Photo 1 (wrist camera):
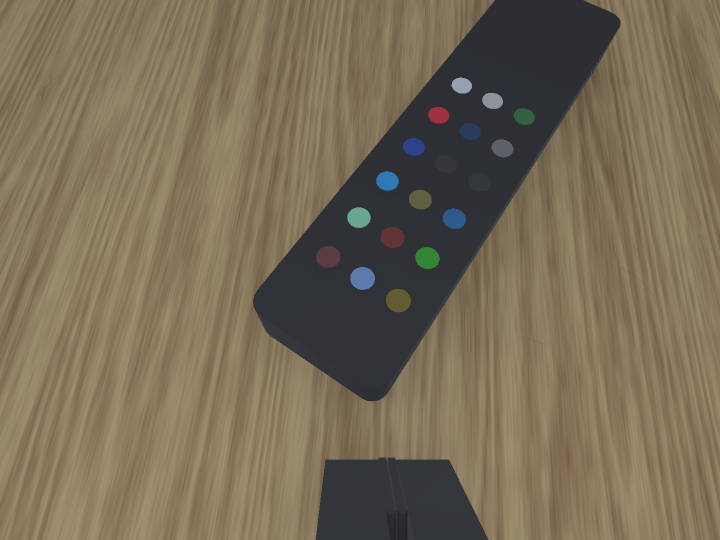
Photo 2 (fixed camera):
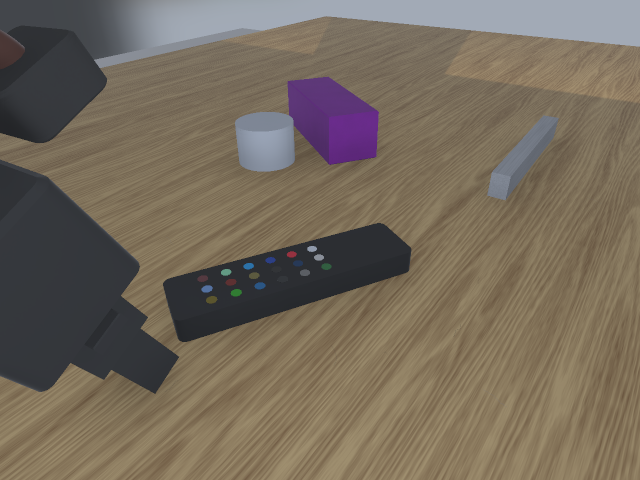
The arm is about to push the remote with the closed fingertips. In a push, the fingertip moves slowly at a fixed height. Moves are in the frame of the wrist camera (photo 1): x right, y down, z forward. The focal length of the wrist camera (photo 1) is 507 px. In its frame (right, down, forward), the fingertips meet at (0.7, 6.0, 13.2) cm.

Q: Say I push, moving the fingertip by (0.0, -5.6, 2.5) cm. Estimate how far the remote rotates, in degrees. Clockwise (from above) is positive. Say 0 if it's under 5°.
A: 9
